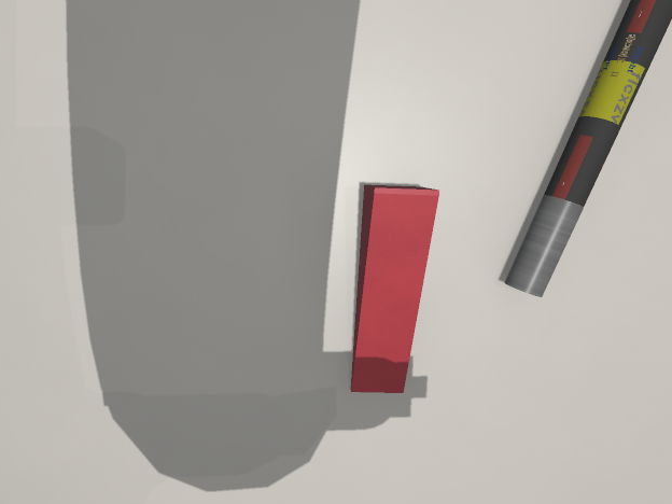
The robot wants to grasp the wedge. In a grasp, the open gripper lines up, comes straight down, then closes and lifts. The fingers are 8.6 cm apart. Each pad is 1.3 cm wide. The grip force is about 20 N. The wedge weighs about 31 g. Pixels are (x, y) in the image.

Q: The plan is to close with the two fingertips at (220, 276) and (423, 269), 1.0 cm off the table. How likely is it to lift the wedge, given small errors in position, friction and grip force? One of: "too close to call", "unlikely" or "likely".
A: too close to call
